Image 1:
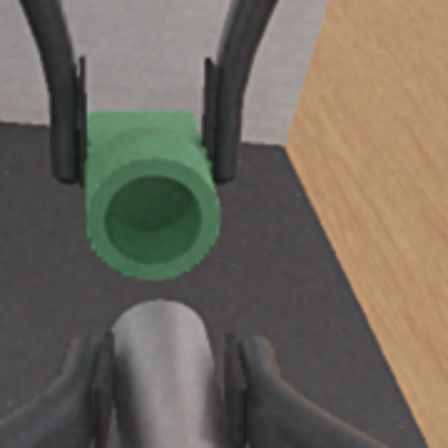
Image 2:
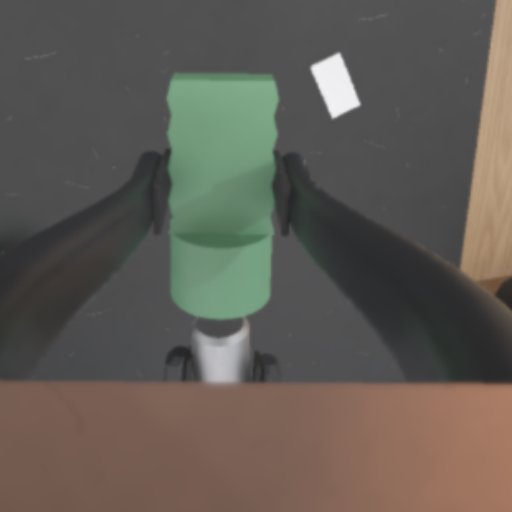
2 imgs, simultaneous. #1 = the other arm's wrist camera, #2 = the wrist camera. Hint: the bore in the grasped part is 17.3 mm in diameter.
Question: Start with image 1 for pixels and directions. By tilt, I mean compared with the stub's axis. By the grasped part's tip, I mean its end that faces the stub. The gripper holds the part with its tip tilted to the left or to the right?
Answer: The tip is tilted to the left.
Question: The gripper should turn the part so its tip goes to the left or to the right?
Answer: So the tip goes to the right.
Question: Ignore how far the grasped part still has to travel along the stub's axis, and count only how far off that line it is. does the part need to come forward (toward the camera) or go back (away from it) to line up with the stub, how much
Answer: back, 11.9 mm
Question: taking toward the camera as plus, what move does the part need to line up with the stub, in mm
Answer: -11.9 mm
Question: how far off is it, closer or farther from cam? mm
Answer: closer, 11.9 mm
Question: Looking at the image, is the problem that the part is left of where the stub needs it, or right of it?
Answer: It's right of it.
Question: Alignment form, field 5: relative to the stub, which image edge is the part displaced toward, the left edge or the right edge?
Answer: Right edge
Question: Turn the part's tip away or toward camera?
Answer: away
